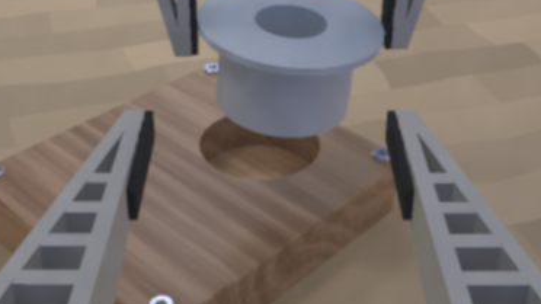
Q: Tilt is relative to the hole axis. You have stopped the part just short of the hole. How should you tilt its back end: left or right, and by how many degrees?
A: Left, 4°
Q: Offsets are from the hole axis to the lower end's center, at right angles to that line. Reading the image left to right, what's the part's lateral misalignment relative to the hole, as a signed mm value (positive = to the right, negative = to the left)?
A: +6 mm
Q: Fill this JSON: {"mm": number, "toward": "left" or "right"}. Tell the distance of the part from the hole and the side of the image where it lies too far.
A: {"mm": 6, "toward": "right"}
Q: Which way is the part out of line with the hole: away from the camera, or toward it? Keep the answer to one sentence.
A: It is out of line toward the camera.
